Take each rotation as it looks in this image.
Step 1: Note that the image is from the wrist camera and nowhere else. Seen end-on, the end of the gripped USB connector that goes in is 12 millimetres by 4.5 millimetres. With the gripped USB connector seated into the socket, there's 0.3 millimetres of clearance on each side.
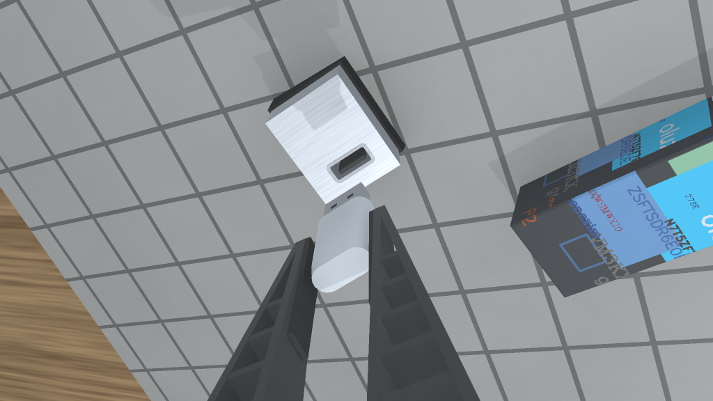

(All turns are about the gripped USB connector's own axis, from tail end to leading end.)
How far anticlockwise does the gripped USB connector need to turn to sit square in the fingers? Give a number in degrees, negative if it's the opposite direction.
-9
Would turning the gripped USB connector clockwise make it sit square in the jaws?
yes
